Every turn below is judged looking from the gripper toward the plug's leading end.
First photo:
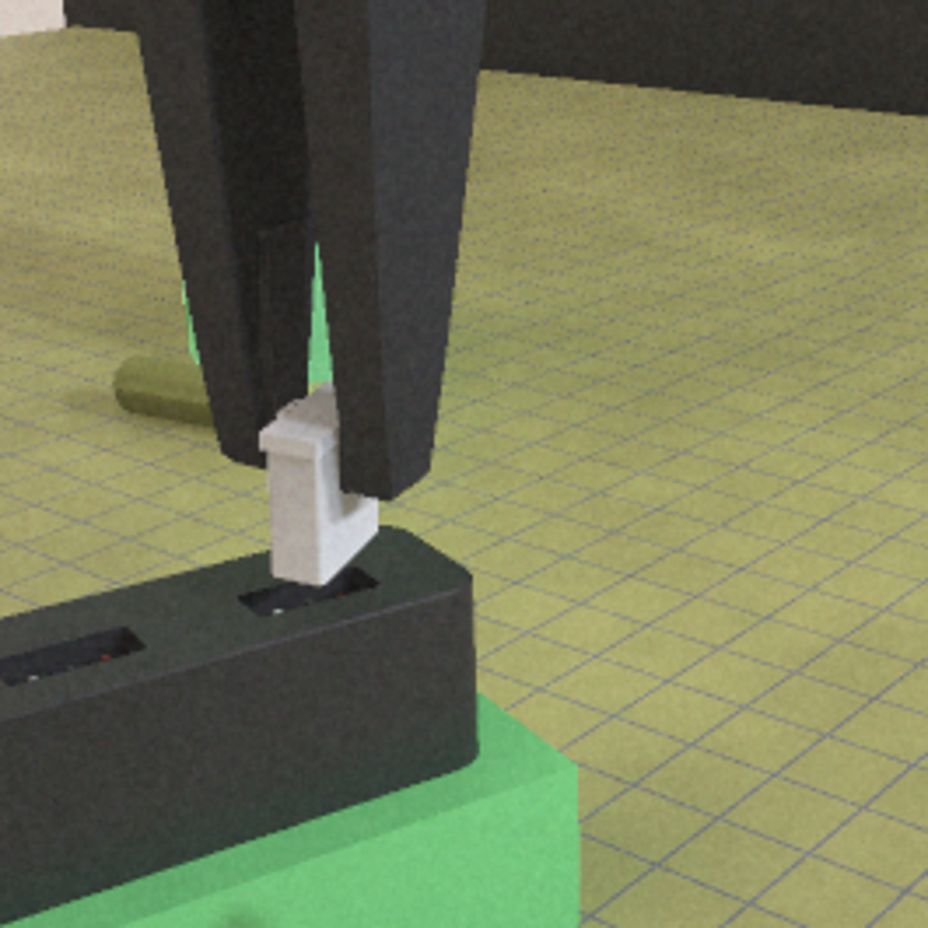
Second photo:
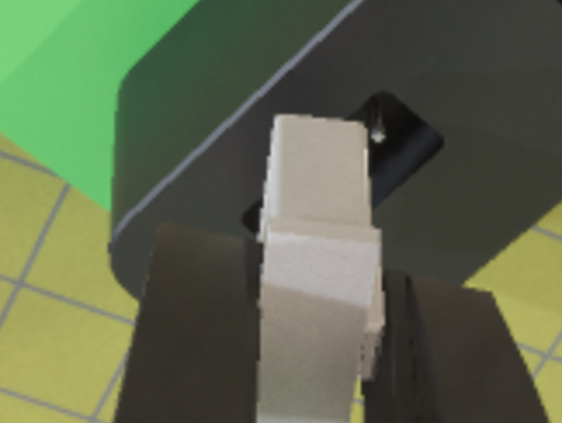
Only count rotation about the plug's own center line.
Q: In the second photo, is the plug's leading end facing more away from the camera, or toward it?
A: Away
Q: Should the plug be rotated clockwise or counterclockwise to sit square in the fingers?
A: Clockwise
